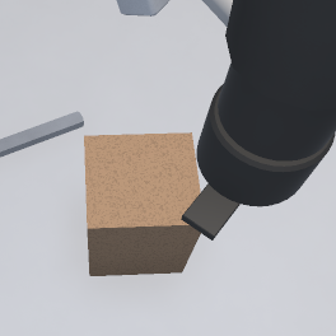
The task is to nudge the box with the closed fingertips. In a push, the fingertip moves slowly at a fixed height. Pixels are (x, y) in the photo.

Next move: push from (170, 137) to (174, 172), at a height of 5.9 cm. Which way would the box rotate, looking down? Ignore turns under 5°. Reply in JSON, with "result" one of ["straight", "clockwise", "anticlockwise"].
{"result": "clockwise"}
